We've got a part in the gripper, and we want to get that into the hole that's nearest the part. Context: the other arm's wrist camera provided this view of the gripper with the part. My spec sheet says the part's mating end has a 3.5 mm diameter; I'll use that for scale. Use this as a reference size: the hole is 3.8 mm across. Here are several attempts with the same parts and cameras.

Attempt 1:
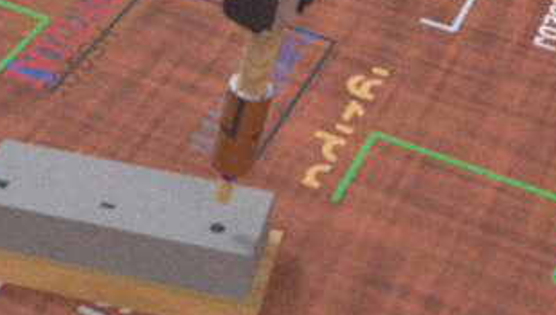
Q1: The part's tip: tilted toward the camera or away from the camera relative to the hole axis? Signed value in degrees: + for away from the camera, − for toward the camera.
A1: 6
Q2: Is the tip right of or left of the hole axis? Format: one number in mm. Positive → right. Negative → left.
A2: 0.6
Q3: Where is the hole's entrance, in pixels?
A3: [217, 228]
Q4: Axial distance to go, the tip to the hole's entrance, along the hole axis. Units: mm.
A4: 7.7 mm

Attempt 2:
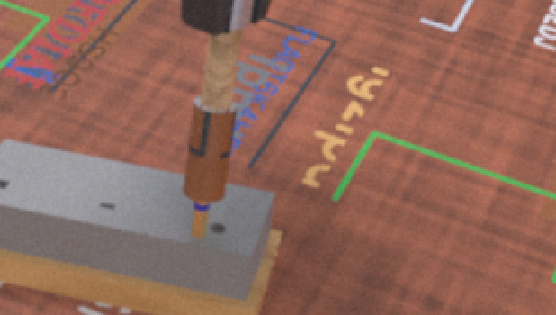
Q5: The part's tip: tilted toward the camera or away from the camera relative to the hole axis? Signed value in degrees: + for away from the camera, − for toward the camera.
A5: -9
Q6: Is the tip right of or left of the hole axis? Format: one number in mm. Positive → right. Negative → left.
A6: -4.4
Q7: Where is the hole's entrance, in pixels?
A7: [217, 228]
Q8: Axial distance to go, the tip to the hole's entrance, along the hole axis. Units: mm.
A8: 0.4 mm

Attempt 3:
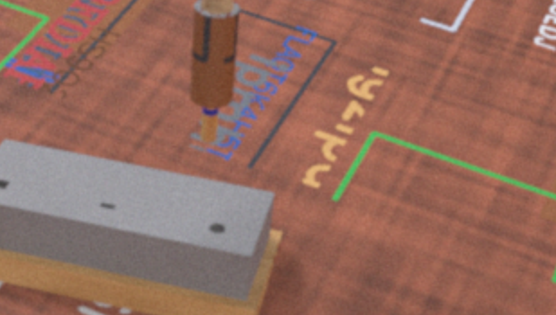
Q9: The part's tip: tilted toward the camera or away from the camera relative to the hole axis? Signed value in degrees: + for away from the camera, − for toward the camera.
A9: -1
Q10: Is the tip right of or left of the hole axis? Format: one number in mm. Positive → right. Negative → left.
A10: -3.6
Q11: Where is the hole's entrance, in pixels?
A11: [217, 228]
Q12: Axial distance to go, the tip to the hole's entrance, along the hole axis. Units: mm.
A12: 22.7 mm

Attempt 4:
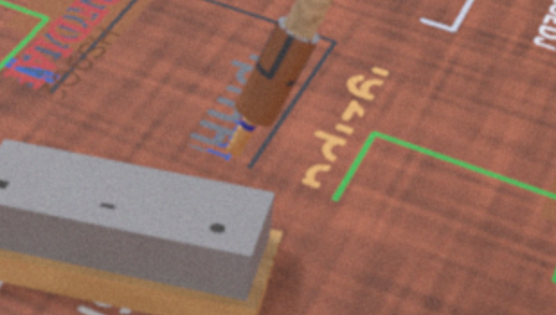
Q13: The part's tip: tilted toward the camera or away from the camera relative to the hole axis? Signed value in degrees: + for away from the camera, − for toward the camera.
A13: -3
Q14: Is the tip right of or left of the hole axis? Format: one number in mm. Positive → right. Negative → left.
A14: 2.1
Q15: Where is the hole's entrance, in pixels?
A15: [217, 228]
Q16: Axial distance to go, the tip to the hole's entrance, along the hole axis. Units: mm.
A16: 22.7 mm

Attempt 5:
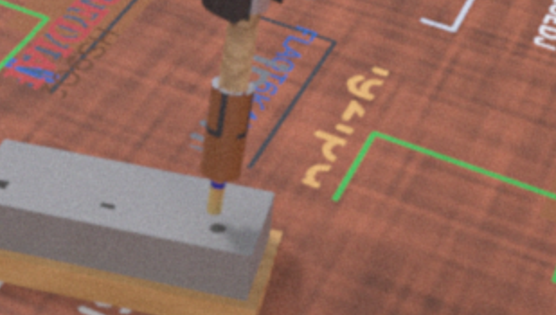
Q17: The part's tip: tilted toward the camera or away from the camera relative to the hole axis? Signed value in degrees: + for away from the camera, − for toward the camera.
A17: -5
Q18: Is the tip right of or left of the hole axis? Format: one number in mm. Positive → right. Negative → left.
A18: -1.1
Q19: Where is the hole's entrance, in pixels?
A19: [217, 228]
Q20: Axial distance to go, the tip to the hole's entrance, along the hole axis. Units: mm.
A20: 3.1 mm

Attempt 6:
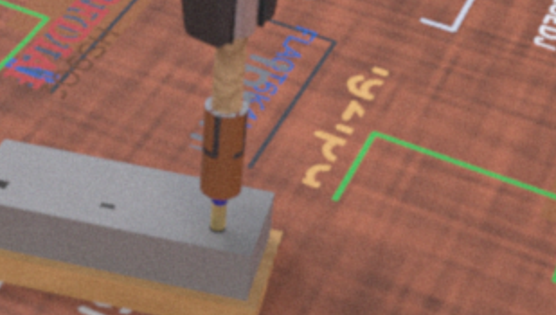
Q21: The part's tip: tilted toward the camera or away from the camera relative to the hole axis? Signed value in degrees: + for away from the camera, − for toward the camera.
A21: 0
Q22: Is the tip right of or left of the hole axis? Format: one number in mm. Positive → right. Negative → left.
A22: 0.0
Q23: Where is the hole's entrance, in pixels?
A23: [217, 228]
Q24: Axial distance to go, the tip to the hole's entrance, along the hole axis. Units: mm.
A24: 0.6 mm

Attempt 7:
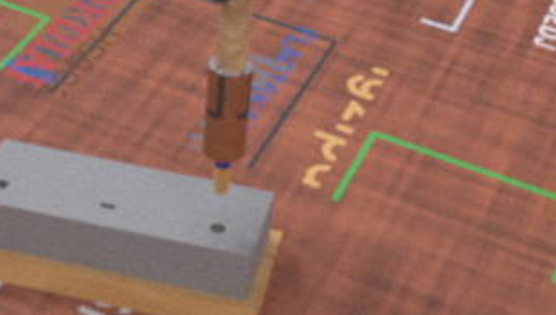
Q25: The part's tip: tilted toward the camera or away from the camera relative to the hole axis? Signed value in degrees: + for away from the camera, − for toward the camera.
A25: 0
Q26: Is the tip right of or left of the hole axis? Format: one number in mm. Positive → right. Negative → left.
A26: 0.0
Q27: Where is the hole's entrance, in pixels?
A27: [217, 228]
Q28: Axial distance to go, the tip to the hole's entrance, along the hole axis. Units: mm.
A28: 10.8 mm
